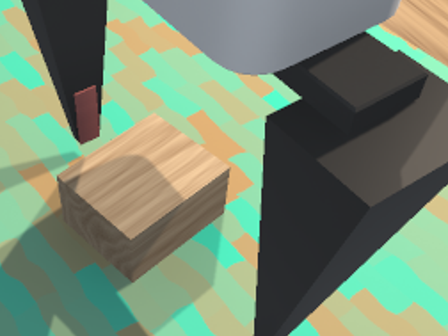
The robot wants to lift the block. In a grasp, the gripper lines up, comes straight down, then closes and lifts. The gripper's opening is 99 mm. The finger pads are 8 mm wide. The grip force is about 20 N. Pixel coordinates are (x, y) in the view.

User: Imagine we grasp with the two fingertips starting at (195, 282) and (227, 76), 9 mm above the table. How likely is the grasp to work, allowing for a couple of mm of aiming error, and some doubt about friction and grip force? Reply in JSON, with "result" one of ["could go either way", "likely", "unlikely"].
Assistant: {"result": "unlikely"}
